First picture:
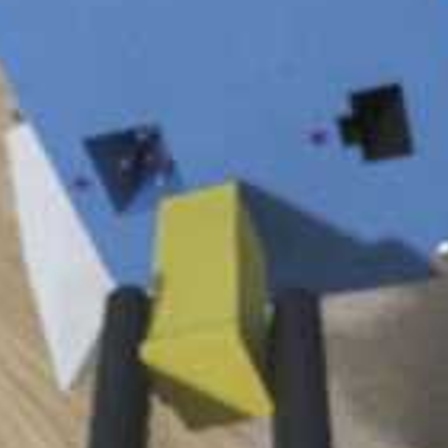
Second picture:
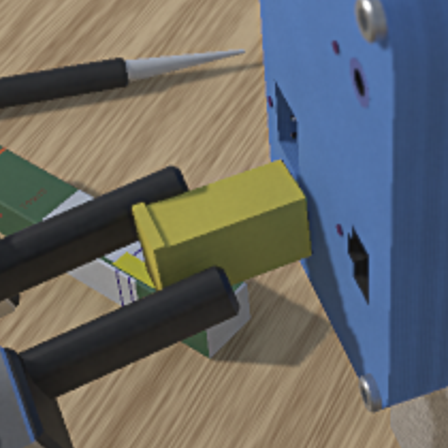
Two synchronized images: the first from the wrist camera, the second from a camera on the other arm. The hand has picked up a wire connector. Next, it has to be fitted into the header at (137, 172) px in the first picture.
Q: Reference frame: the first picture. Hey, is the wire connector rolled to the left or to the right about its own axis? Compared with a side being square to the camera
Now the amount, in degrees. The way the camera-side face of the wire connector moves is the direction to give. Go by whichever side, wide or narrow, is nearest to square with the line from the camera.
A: left, 19°
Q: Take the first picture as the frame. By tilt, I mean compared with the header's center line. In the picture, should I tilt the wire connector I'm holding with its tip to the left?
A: No
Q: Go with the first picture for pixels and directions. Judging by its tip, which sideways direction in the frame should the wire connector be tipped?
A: Right
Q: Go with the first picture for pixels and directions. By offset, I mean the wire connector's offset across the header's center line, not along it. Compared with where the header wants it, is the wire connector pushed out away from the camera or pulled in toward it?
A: Pushed out
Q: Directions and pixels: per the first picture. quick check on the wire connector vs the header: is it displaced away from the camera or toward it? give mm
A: away from the camera, 6.3 mm
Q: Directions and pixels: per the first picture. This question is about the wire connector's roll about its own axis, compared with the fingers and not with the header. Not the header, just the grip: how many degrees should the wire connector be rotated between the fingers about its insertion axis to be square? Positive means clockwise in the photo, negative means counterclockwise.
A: 19°
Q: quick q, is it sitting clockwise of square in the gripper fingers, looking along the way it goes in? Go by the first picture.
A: no
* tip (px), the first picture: (213, 225)
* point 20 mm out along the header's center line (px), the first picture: (112, 276)
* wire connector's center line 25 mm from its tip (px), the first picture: (211, 372)
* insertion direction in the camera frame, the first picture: [0.07, -0.59, 0.81]
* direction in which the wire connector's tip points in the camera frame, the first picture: [0.00, -0.60, 0.80]
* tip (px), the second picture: (297, 207)
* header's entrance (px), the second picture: (287, 130)
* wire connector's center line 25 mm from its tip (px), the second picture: (161, 256)
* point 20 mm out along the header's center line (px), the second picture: (175, 160)
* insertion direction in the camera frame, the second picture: [0.92, -0.25, 0.29]
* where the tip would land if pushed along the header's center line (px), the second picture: (305, 204)
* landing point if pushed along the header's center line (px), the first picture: (214, 219)
